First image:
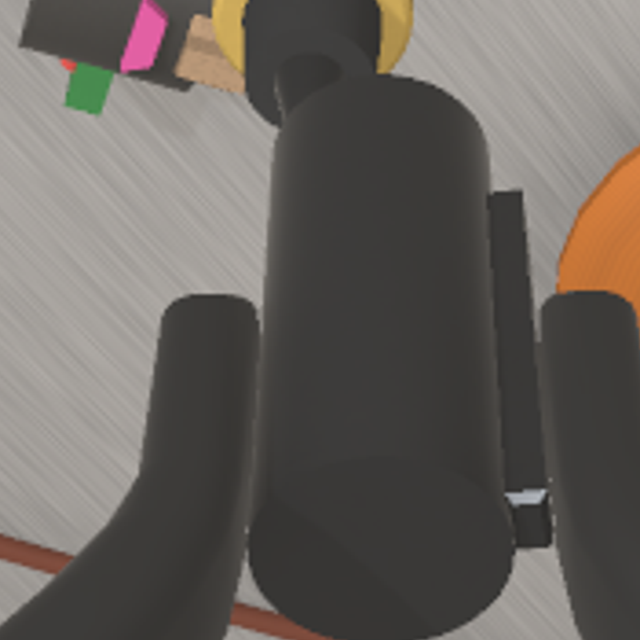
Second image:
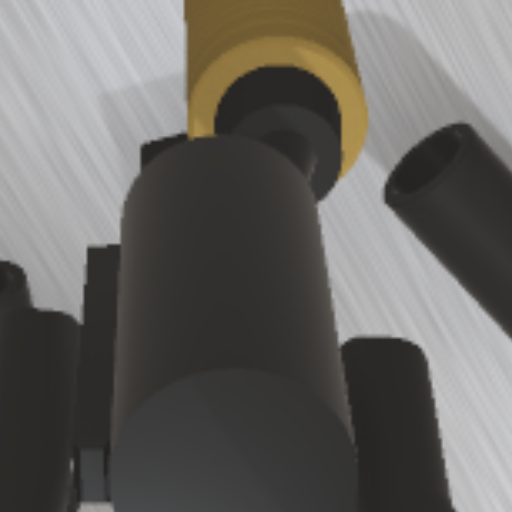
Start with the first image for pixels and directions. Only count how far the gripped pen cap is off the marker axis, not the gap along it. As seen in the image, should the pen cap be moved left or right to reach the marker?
Left
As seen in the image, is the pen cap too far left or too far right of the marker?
Too far right
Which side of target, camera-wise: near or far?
Near.
